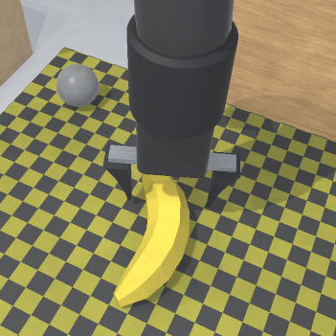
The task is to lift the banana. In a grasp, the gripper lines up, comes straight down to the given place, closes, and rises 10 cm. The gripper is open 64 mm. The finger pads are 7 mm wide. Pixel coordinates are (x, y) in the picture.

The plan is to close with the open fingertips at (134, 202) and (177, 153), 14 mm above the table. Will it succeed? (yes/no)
no
